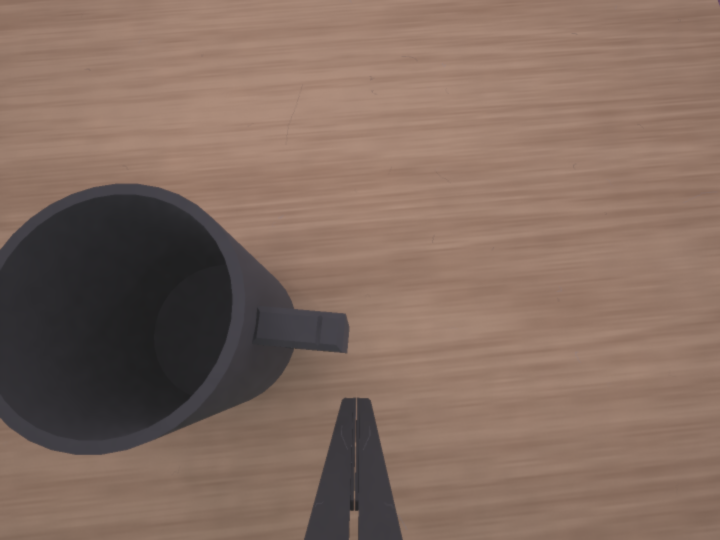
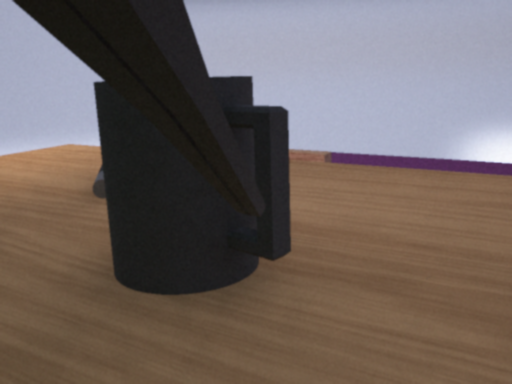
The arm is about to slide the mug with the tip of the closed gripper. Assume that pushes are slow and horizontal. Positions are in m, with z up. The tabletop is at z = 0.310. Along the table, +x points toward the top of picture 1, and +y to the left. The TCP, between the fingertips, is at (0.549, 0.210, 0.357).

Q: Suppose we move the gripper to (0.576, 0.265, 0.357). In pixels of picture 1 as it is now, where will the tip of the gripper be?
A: (220, 331)

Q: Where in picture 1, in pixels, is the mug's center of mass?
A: (205, 325)

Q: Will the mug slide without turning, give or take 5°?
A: Yes.

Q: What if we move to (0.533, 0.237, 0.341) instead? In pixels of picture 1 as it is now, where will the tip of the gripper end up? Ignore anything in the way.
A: (291, 437)

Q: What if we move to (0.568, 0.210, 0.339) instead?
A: (356, 351)
